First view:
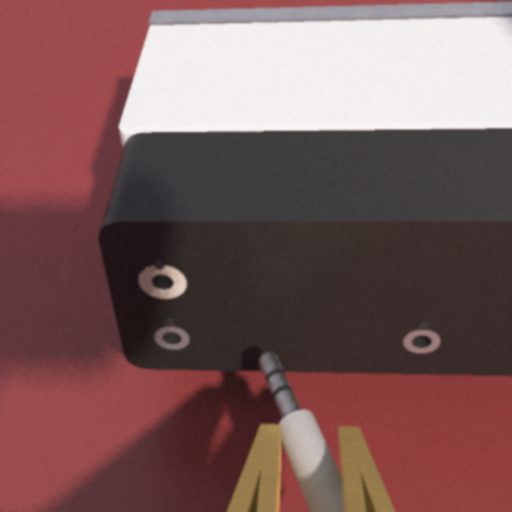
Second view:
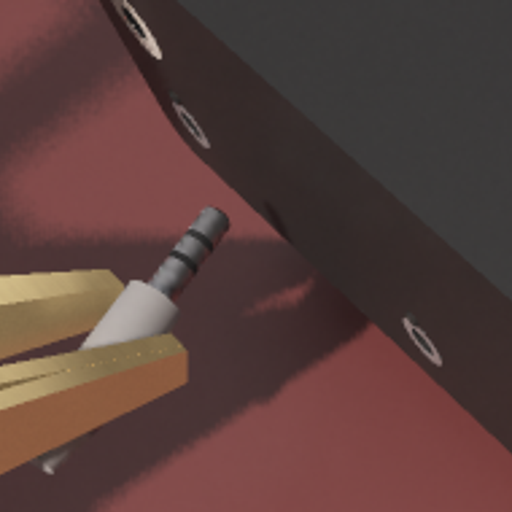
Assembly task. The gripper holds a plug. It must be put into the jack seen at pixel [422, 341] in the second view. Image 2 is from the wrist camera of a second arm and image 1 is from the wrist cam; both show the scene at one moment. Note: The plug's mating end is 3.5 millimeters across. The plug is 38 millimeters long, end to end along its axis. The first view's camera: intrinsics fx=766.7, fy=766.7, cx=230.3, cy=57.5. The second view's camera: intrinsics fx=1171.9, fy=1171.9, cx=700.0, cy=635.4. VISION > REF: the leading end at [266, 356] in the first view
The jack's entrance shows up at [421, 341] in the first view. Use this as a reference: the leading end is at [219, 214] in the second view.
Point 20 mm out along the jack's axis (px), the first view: [438, 442]
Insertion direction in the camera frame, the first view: [0.07, -0.54, 0.84]
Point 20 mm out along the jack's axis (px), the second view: [291, 444]
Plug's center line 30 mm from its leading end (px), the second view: [76, 405]
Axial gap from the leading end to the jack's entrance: 7.1 mm
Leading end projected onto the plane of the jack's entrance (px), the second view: [265, 181]
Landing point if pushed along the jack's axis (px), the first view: [267, 324]

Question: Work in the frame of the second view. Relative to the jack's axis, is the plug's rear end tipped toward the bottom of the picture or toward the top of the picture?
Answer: Down

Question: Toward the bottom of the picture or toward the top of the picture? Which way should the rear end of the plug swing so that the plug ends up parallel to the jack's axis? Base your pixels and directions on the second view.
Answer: Up

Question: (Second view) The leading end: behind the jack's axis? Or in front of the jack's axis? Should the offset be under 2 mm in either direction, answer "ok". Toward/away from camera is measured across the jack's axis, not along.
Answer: Behind

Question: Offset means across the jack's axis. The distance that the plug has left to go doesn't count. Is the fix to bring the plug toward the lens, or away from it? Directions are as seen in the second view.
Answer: Toward the lens, 15.3 mm.

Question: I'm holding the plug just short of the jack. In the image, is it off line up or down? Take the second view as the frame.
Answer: up

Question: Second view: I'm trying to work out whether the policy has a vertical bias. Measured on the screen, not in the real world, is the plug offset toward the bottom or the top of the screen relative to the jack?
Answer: Top

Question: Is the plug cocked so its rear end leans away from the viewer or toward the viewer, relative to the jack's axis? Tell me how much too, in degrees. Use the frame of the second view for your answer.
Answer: Toward, 16°

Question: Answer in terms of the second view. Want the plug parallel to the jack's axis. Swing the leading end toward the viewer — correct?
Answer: Yes

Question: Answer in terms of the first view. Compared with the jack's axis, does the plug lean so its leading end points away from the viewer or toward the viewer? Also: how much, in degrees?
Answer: 0°

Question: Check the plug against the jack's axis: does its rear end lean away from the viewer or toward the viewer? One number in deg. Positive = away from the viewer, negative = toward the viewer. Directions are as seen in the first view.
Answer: 0

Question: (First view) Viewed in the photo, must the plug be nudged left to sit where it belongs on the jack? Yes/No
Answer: No

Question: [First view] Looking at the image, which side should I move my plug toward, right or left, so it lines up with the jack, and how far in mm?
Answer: Right, 28.7 mm
